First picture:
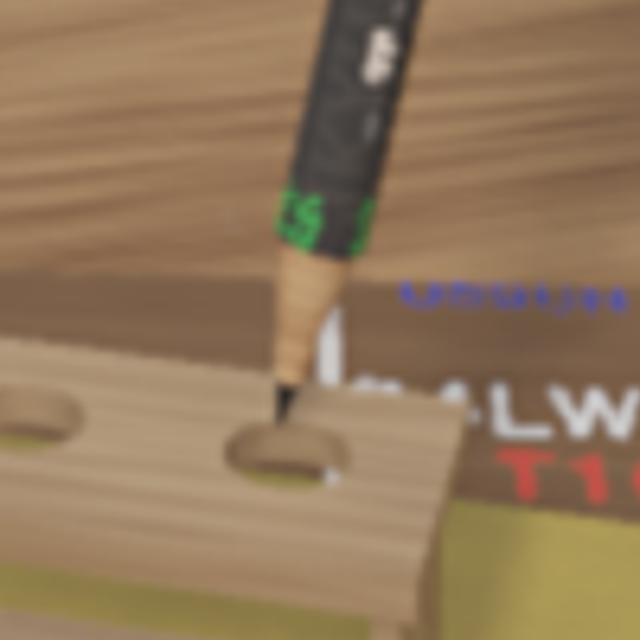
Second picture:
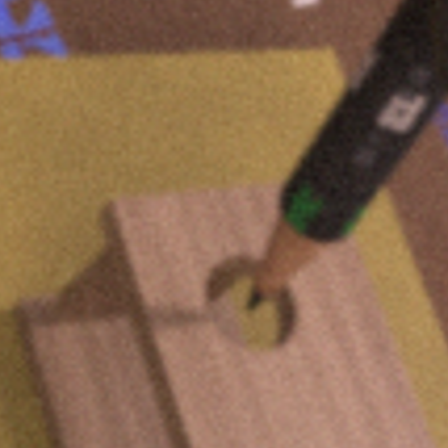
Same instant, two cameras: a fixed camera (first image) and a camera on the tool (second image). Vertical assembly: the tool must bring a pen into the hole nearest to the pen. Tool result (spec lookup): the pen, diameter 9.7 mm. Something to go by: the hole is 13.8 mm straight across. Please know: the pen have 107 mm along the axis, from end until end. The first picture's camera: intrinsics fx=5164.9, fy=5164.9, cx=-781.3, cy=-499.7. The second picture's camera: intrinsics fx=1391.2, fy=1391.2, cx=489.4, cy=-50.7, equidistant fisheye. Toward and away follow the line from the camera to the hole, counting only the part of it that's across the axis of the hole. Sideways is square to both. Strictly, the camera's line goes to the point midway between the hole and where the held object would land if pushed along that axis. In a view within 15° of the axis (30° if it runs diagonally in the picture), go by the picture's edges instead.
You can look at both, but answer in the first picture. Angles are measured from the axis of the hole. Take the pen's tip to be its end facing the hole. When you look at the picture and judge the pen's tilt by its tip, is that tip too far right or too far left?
The tip is too far left.
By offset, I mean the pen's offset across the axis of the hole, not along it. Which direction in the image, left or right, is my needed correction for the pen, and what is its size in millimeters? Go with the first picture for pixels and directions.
Right, 1.0 mm
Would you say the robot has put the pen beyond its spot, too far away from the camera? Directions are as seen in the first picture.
Yes
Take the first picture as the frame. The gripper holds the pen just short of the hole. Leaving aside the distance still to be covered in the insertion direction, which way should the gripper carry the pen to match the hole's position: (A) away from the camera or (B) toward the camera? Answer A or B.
B
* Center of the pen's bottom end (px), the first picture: (278, 422)
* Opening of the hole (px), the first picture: (287, 454)
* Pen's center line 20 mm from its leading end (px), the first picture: (315, 261)
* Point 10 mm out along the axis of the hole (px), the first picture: (288, 373)
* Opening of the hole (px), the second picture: (251, 303)
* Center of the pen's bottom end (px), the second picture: (249, 308)
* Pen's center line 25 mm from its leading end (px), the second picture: (323, 199)
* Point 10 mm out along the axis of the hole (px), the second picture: (287, 274)
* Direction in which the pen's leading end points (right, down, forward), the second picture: [-0.46, 0.69, 0.56]
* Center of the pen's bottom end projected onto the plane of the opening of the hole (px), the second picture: (240, 315)
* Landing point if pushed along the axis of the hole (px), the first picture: (278, 441)
